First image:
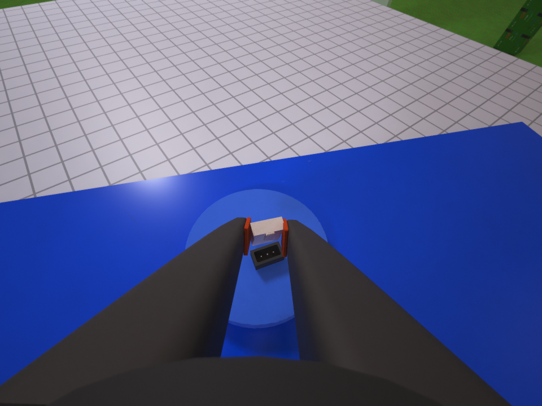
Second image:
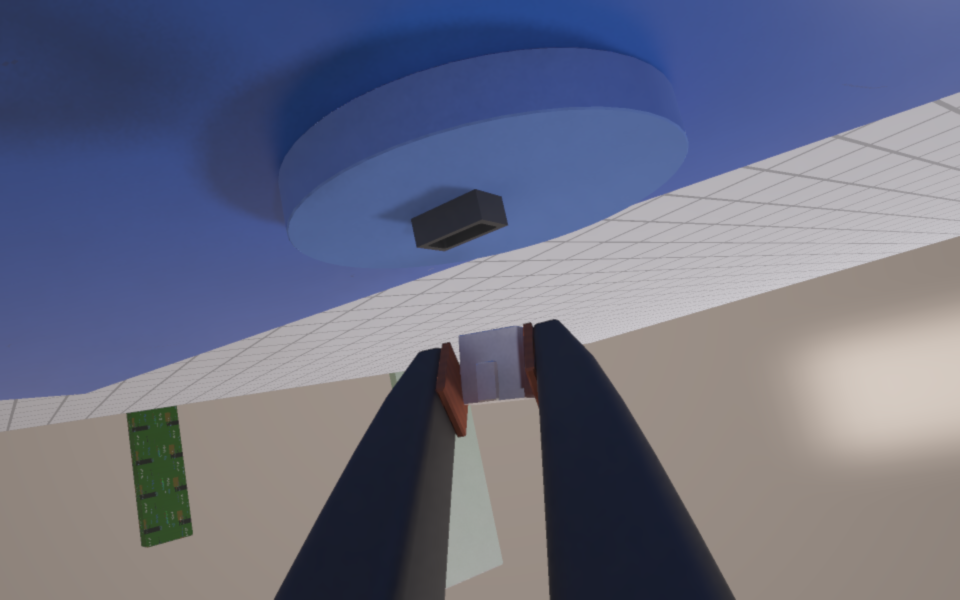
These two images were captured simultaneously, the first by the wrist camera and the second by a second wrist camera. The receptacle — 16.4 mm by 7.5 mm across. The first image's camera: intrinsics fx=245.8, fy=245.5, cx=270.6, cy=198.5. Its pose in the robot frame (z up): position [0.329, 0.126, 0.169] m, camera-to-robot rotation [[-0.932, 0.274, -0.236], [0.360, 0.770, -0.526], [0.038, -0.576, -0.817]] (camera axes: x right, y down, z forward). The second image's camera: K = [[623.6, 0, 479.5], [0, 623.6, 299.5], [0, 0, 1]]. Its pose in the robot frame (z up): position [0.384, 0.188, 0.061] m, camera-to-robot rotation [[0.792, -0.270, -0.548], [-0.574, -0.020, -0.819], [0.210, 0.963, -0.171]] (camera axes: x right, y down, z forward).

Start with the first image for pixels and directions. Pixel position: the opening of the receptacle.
[267, 253]

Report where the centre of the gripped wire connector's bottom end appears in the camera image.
[263, 237]

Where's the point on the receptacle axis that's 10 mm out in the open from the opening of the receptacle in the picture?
[267, 246]

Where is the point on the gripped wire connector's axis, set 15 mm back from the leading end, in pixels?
[267, 226]

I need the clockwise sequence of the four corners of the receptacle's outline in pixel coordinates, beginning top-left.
[253, 252], [277, 244], [281, 254], [257, 262]

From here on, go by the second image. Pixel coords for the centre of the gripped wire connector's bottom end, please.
[493, 331]

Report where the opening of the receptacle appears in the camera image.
[462, 236]

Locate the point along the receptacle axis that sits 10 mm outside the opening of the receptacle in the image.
[470, 276]

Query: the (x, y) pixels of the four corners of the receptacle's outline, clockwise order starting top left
[426, 246], [480, 223], [498, 226], [445, 248]

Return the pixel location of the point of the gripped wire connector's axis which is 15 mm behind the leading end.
[498, 397]

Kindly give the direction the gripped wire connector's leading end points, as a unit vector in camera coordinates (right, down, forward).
[-0.07, -0.97, 0.21]

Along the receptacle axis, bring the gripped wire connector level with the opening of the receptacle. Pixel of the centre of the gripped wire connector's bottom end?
[471, 232]

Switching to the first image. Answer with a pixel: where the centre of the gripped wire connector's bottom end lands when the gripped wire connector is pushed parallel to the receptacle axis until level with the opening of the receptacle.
[263, 254]

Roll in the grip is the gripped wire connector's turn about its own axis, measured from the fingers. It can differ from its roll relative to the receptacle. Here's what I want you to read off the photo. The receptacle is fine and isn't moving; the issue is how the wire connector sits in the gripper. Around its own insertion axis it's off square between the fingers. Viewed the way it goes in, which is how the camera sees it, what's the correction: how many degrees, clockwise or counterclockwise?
19 degrees clockwise

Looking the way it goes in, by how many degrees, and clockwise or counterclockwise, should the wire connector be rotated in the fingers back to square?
It should be rotated 19° clockwise back to square.

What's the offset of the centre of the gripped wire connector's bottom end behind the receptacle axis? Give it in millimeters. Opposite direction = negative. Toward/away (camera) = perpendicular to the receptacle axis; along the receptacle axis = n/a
-1

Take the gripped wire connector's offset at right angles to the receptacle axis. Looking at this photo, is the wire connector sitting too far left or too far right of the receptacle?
It's sitting too far left.

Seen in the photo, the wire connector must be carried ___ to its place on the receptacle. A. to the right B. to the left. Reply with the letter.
A

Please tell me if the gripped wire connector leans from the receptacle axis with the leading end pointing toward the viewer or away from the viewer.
away

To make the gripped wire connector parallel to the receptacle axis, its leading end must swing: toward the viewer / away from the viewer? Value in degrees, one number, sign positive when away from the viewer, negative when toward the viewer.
-4

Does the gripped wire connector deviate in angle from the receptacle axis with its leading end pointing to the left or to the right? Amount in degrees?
left, 7 deg
